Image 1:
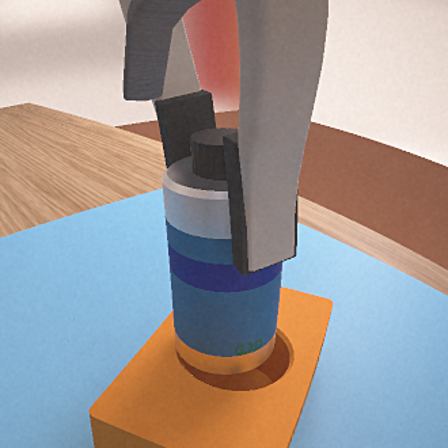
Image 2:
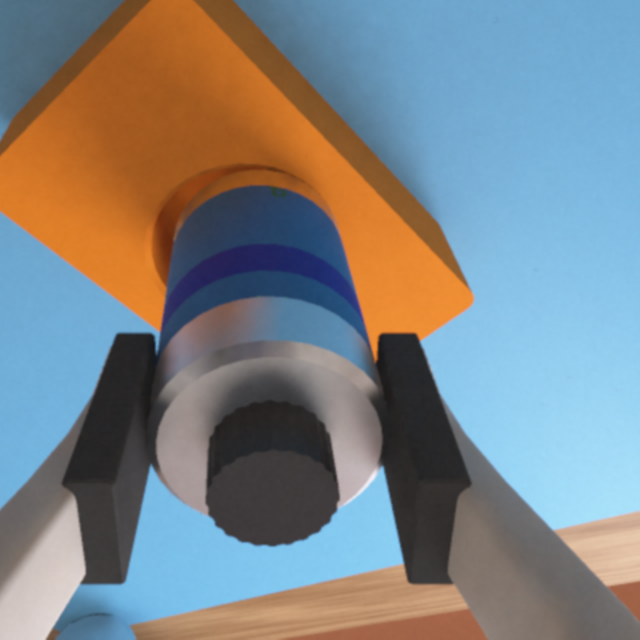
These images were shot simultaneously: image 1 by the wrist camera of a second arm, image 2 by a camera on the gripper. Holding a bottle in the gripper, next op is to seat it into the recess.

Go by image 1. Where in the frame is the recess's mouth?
[235, 348]

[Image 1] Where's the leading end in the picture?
[224, 342]

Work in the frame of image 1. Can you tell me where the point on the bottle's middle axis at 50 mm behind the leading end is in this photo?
[225, 240]

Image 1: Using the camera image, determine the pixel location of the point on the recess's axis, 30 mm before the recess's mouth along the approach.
[242, 289]

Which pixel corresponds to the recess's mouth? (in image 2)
[243, 252]

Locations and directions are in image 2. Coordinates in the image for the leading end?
[256, 244]

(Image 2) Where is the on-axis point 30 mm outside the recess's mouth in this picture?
[246, 320]

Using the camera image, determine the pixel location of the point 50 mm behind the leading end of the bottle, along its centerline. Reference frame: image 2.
[263, 355]

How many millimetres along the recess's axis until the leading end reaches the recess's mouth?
1.9 mm

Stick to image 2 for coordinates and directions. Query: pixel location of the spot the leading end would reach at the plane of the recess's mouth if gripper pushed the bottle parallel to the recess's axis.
[256, 240]

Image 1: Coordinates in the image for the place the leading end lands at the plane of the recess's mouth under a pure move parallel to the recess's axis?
[224, 345]

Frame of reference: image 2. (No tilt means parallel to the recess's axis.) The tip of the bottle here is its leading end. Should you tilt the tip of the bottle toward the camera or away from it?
toward

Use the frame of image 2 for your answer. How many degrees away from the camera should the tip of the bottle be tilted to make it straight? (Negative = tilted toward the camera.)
-4°

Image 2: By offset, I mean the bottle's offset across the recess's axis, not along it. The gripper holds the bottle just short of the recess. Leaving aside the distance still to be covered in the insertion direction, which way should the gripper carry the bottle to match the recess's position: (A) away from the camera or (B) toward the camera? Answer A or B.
A

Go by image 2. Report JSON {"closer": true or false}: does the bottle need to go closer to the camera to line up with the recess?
{"closer": false}

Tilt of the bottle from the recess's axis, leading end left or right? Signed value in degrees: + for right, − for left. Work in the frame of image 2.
1

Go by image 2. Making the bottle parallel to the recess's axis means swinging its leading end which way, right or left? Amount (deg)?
Left, 1 degree

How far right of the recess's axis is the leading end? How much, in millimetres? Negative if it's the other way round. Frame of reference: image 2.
3.8

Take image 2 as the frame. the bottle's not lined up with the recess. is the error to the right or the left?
to the right
